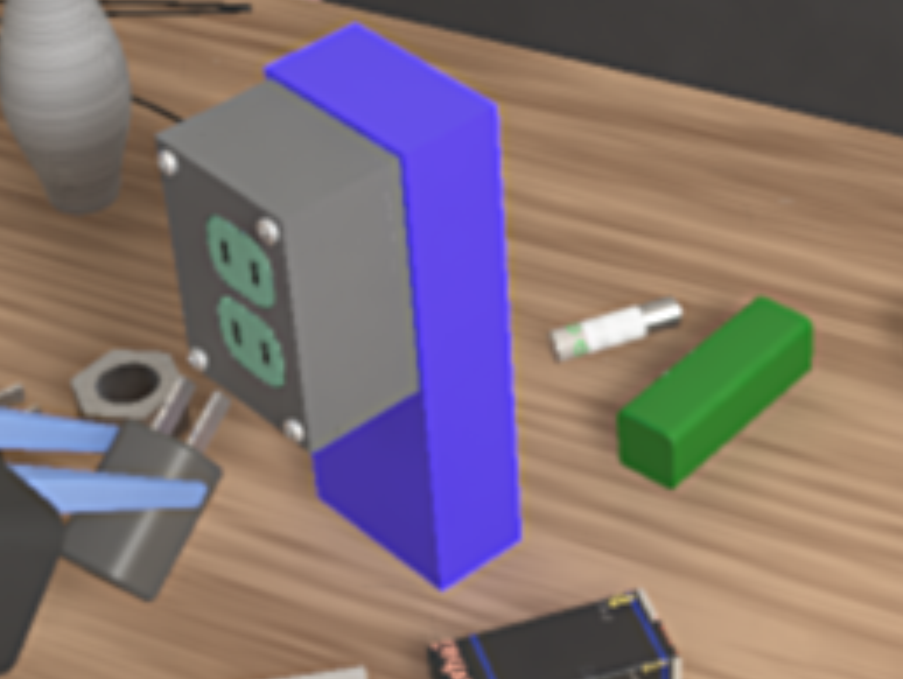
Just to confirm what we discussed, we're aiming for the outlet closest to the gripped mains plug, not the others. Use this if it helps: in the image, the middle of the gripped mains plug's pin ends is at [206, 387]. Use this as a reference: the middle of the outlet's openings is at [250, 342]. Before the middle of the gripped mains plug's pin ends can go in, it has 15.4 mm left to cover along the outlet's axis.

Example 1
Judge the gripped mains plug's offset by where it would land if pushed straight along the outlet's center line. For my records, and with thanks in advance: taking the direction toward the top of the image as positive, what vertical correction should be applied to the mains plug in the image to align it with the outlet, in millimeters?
+4.7 mm
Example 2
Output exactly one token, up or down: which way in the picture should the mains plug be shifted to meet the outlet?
up
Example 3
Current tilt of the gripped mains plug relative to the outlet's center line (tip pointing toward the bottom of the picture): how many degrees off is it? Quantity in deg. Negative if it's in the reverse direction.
-31.5
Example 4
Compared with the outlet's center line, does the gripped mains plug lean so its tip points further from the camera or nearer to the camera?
Nearer
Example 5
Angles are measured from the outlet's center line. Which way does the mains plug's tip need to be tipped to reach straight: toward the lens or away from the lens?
Away from the lens, by 15.7°.
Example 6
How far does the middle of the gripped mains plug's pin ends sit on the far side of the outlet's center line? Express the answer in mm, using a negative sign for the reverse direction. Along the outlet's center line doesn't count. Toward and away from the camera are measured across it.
4.8
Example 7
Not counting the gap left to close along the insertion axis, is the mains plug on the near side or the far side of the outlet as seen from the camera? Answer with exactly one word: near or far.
far
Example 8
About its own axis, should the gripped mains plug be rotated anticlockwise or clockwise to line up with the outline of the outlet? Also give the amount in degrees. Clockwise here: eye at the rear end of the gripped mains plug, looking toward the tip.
Unclear from this view: somewhere between 21.0° clockwise and 10.0° anticlockwise. A closer look or another angle would help.
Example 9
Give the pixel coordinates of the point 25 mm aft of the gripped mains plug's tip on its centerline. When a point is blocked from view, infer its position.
[160, 470]
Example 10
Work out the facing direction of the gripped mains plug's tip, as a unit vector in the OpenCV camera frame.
[0.45, -0.87, 0.20]
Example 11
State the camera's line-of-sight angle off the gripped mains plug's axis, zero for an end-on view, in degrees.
83.2
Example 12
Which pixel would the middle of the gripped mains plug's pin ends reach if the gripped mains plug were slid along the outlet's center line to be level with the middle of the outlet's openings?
[252, 361]
